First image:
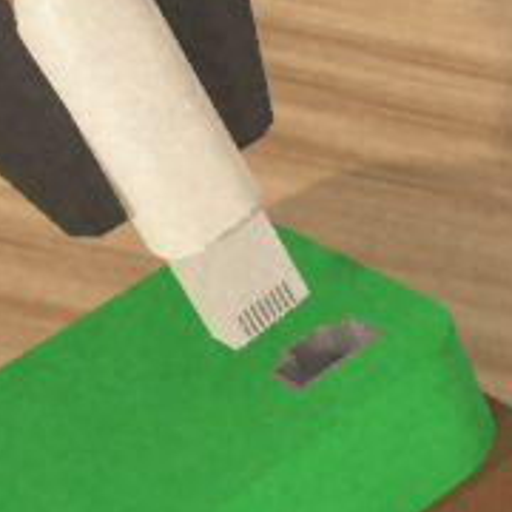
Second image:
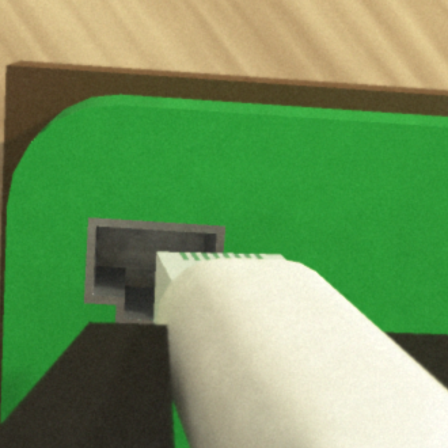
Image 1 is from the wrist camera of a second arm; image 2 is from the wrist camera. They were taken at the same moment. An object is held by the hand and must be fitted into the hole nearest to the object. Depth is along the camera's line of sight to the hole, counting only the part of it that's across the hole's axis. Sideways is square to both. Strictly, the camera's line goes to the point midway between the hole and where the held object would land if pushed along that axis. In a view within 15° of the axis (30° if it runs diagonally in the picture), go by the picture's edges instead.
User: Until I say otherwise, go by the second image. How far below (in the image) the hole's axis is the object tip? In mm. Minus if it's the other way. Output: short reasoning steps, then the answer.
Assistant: Tip at (216, 287), hole at (154, 264)
Gap along the axis ≈ 9.6 mm
Pushed straight in, it lands at (209, 266)
Its miss has a component of 2.1 px down in the image
Scale that way ≈ 9.68 px/mm
Offset = 2.1 / 9.68 = 0.2 mm
Final answer: 0.2
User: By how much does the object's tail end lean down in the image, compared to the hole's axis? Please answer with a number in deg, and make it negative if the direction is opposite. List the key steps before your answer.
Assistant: Tip at (216, 287)
30 mm back along its center line: (284, 387)
If it were straight, that would be at (249, 384)
The difference has a component of 3.9 px down in the image
At about 13.99 px/mm, that's 3.9 / 13.99 = 0.3 mm
Its tail end leans asin(0.3 / 30) = 1° that way, so its tip points up in the image
Final answer: 1
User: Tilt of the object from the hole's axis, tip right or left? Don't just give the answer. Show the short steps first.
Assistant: Tip at (216, 287)
30 mm back along its center line: (284, 387)
If it were straight, that would be at (249, 384)
The difference has a component of 35.7 px right
At about 14.63 px/mm, that's 35.7 / 14.63 = 2.4 mm
Its tail end leans asin(2.4 / 30) = 5° that way, so its tip points left
Final answer: Left
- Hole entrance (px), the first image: (325, 352)
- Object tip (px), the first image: (262, 316)
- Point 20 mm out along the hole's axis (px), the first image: (267, 224)
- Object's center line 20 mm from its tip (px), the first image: (187, 190)
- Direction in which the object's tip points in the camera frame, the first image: [0.37, 0.80, 0.47]
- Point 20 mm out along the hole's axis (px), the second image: (159, 312)
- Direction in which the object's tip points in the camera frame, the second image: [-0.11, -0.28, 0.95]
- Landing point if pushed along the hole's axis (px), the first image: (290, 377)
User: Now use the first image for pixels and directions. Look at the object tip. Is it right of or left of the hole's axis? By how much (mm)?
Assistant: 5.3 mm left
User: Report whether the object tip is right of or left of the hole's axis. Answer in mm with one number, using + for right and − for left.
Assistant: -5.3
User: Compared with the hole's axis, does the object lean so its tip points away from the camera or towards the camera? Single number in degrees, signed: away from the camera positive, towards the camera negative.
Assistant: 1
